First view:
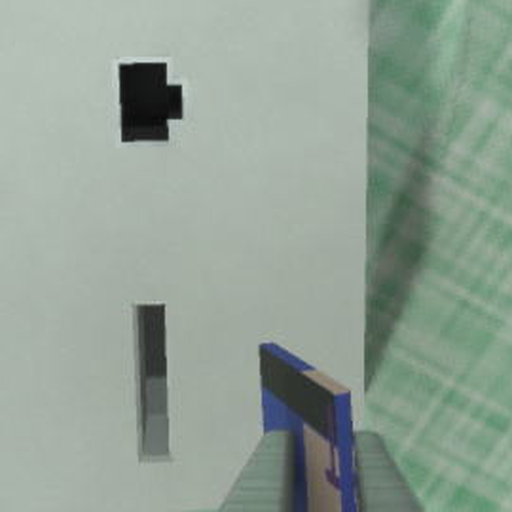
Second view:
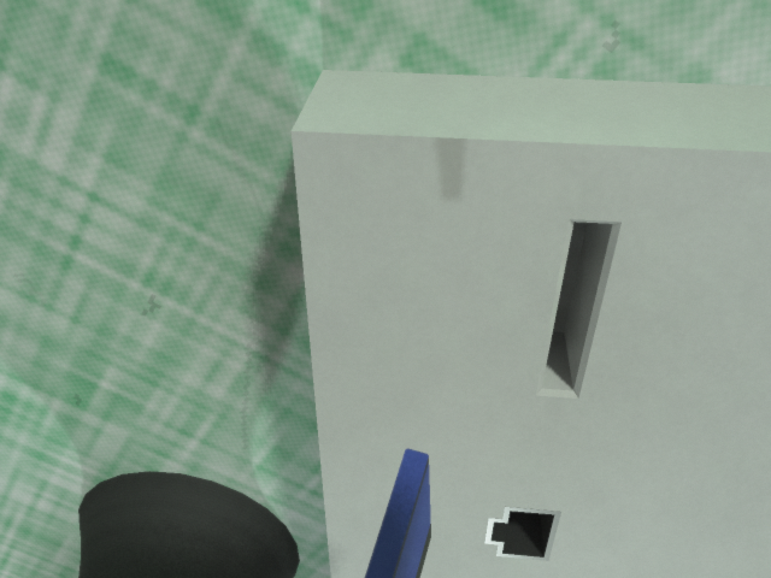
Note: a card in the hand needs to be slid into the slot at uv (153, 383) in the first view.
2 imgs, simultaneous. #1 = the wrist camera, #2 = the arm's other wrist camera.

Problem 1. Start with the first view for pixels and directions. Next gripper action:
Tilt the card's tail end 12 degrees left and 18 degrees to the far side, pivoting on its leading end. Move the card 17 mm left and 6 mm to the far side. Then slide it straight in.
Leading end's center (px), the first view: (270, 433)
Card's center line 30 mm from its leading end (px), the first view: (342, 501)
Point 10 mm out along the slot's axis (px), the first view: (149, 418)
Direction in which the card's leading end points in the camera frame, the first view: [-0.29, 0.09, 0.95]
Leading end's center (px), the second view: (420, 497)
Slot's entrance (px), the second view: (574, 317)
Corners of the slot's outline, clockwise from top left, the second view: (574, 225), (613, 227), (574, 394), (542, 392)
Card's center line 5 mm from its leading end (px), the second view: (406, 546)
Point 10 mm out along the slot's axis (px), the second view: (585, 375)
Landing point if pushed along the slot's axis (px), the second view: (432, 340)
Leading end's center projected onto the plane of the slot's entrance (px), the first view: (262, 347)
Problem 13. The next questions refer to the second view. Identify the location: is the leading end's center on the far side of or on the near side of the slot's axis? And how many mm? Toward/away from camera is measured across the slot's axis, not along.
Far side, 3 mm
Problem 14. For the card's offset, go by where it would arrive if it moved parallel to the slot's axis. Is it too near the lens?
No
